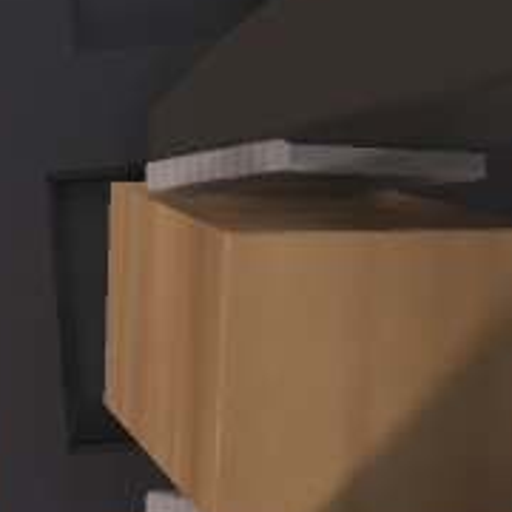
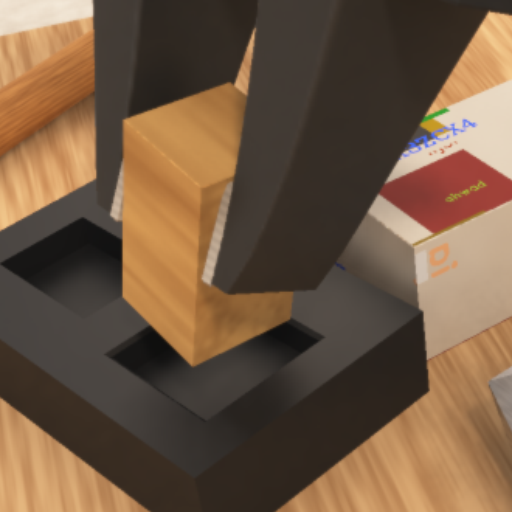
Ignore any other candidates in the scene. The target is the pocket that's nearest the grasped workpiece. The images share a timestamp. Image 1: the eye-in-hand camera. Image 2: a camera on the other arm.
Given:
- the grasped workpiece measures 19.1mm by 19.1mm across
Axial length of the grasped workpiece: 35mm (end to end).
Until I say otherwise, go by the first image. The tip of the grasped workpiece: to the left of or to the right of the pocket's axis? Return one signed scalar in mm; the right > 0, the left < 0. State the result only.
0
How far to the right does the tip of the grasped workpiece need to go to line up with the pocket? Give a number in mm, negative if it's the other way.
0
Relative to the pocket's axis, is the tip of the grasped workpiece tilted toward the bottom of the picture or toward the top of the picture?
Up
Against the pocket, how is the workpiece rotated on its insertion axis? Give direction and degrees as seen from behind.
Clockwise 4.7°
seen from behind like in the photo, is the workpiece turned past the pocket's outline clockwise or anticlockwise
clockwise
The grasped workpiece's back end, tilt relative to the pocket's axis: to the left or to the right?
Right
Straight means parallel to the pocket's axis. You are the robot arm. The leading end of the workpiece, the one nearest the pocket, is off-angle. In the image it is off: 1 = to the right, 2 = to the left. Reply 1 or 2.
2
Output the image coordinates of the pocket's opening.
(203, 301)
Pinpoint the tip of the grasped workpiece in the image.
(220, 292)
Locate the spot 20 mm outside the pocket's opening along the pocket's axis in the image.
(246, 295)
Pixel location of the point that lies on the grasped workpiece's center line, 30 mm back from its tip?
(347, 365)
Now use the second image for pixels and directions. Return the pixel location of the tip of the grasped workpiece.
(206, 308)
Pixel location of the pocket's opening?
(214, 345)
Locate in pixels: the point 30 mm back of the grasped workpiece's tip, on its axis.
(215, 157)
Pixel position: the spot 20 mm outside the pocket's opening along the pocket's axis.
(194, 246)
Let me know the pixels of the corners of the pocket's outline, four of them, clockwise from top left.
(110, 353), (222, 282), (319, 337), (205, 417)
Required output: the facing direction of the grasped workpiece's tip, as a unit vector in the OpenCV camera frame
[-0.11, 0.76, 0.64]
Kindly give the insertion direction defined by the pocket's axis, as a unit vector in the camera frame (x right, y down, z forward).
[0.09, 0.81, 0.58]
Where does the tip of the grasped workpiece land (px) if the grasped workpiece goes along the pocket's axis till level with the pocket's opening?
(213, 343)
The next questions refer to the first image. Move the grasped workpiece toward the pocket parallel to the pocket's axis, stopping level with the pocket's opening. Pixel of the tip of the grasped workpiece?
(206, 295)
